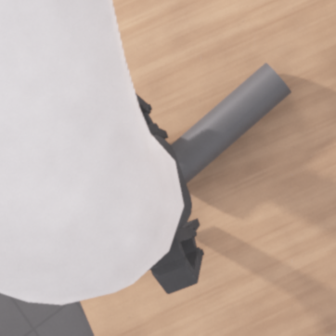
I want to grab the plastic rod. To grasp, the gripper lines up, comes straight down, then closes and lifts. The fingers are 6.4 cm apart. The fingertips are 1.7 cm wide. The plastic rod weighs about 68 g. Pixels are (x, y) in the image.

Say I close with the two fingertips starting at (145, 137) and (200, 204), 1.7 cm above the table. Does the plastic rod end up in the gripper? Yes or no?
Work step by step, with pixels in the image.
Way in: clear.
The fingers overlap it by 1.3 cm from their tips.
Width at the pads: 2.8 cm
Once gripped, the pads press on it about 5° from head-on.
Weight: about 68 g
Center of mass: (221, 127), 5.0 cm horizontally from the middle of where it's gripped
The pads can hold that.
Answer: Yes
